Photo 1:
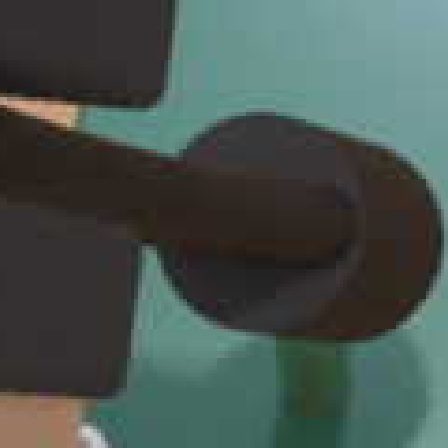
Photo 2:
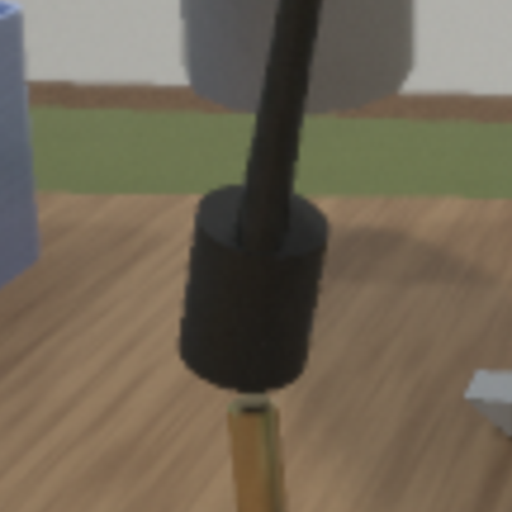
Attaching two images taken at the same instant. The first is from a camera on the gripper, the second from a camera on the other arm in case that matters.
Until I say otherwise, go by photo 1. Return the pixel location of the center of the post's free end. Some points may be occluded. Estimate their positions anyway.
(303, 265)

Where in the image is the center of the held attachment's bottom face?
(344, 242)

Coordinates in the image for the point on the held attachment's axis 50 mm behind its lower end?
(68, 179)

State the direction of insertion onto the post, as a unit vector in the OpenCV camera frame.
[0.21, 0.26, 0.94]

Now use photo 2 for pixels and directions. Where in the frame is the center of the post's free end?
(251, 399)

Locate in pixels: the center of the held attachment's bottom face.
(242, 355)

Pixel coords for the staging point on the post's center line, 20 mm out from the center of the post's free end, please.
(238, 228)

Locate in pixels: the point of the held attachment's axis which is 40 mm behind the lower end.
(293, 42)

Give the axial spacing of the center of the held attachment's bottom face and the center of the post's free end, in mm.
4.4 mm

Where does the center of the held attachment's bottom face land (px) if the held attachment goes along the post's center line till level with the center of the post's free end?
(245, 391)

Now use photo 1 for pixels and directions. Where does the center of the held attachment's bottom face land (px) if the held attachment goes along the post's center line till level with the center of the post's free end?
(345, 257)

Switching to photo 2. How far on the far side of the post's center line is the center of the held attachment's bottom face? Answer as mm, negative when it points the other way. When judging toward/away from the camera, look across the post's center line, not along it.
3.0

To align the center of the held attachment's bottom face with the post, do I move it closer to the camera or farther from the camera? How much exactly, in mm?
closer, 3.0 mm

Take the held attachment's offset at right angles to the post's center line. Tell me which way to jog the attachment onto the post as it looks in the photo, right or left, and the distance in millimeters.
Right, 0.7 millimeters

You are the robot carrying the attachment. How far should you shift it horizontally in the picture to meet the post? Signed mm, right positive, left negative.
+0.7 mm

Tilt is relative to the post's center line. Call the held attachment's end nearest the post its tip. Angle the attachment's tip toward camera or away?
toward

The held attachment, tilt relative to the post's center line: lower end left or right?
left

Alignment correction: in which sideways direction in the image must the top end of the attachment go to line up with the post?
Left
